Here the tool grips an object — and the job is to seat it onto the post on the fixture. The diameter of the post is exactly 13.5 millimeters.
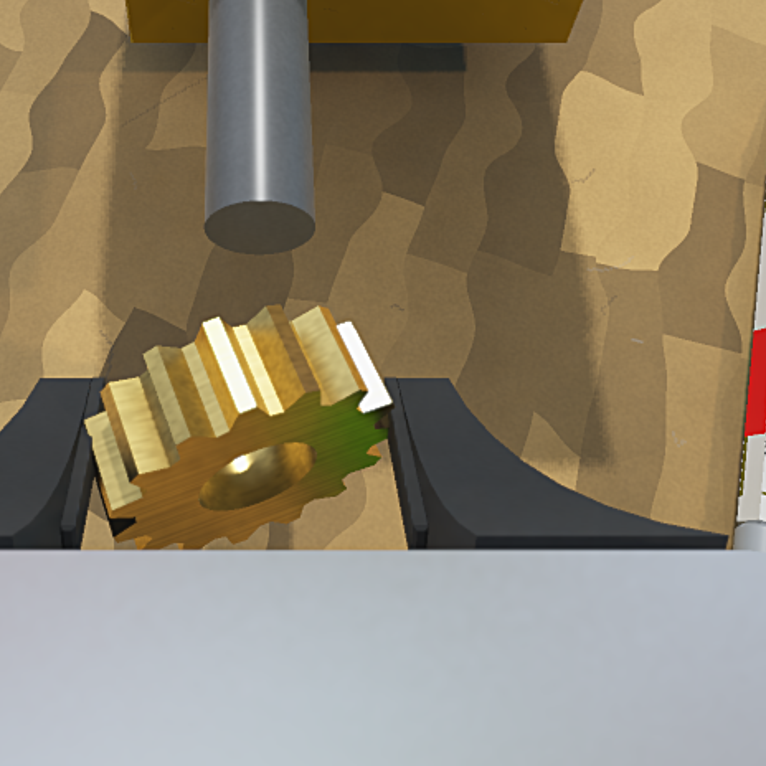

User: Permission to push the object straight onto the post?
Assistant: Not yet. Tilt the object's back end 21° to the left and 8° away from the viewer, pivoting on its leading end. Shift the object 4.2 mm to the right and 8.8 mm toward the viewer. Then guide it straight on.

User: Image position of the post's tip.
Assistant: (259,228)

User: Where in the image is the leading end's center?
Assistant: (224,394)

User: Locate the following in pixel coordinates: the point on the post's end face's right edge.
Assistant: (315,228)

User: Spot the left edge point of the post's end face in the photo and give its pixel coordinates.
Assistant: (204,228)

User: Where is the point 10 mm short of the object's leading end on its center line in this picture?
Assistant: (254,468)

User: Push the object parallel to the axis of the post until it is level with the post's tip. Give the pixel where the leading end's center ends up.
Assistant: (226,262)

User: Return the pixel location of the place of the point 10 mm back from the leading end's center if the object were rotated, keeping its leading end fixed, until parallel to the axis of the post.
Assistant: (223,477)

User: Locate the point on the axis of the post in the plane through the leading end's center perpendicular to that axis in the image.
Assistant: (261,366)
